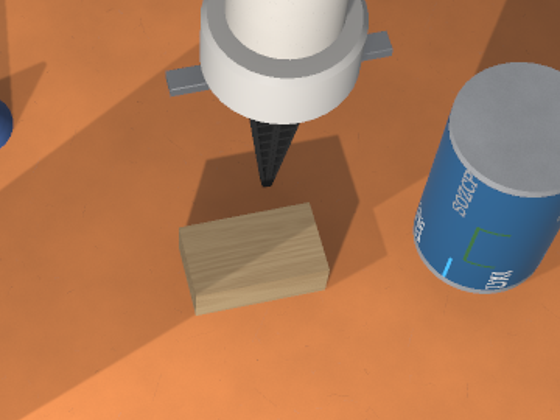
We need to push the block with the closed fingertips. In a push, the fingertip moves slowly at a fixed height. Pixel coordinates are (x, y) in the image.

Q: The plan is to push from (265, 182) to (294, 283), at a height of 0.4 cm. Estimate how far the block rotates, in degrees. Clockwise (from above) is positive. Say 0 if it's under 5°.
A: 46
